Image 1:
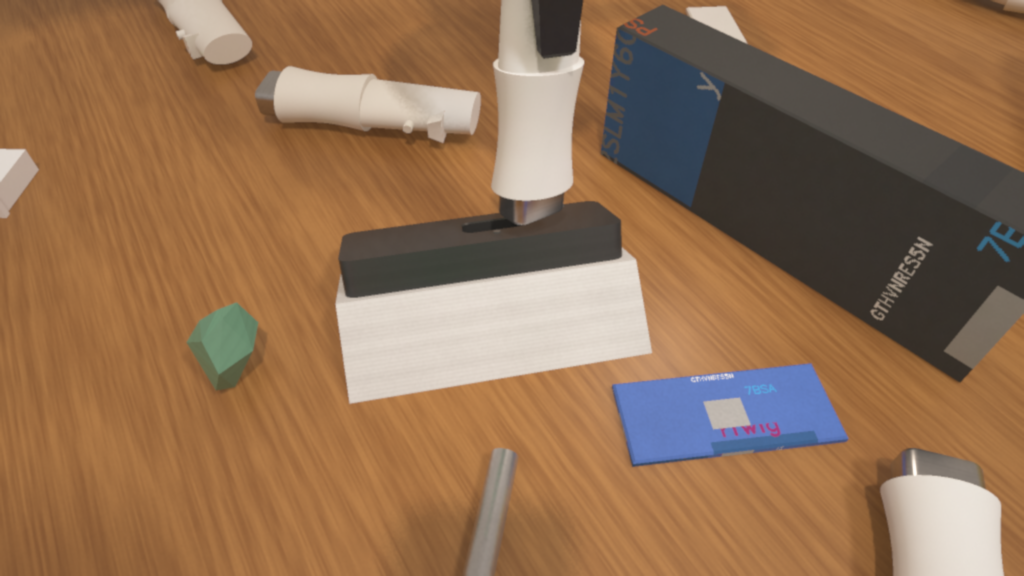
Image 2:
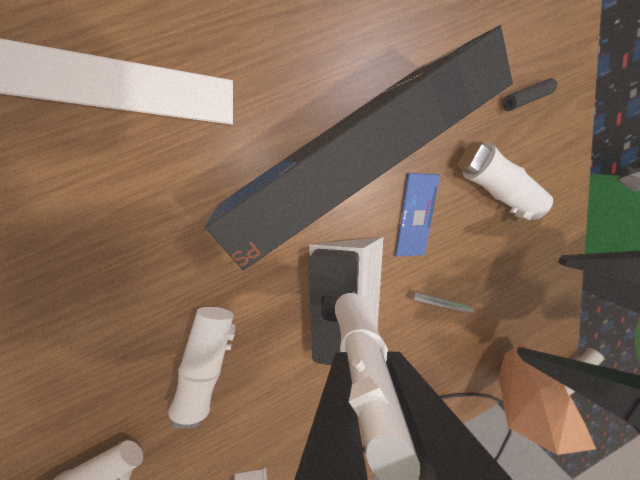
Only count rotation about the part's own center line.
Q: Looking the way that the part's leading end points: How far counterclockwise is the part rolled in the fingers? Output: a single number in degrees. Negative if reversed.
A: 29
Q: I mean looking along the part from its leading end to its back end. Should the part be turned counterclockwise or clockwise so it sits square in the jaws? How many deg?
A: counterclockwise, 29°
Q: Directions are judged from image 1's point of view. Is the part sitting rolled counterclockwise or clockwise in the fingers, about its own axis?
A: counterclockwise
